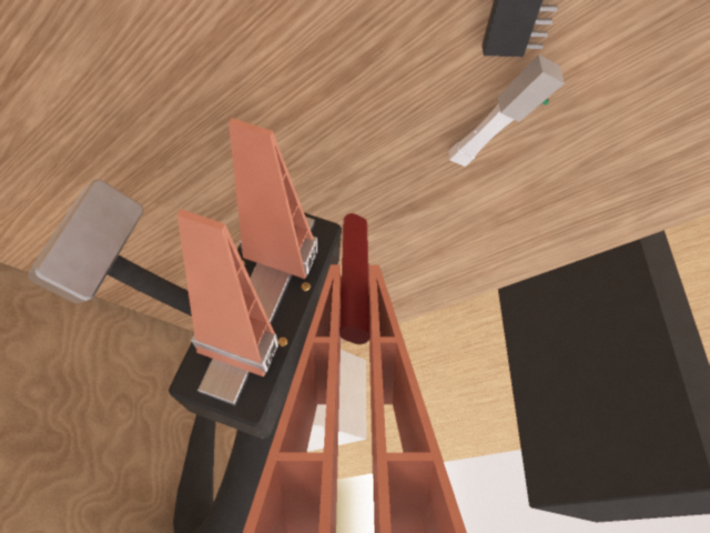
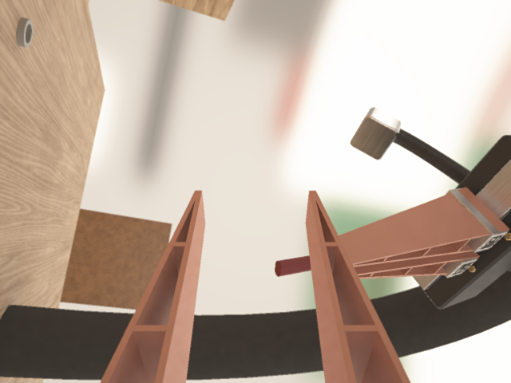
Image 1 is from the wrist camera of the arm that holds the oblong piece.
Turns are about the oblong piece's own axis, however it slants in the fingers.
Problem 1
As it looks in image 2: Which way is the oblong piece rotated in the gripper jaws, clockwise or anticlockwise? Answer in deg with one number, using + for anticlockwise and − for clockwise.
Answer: 29.7
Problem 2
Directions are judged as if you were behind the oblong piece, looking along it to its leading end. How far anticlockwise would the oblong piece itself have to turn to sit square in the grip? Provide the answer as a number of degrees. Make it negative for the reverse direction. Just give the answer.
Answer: 29.7
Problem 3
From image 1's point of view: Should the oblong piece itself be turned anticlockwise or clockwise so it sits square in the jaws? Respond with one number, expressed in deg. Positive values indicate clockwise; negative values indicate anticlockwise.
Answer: -29.7
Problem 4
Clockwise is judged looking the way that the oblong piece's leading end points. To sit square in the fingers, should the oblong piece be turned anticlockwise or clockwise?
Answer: anticlockwise
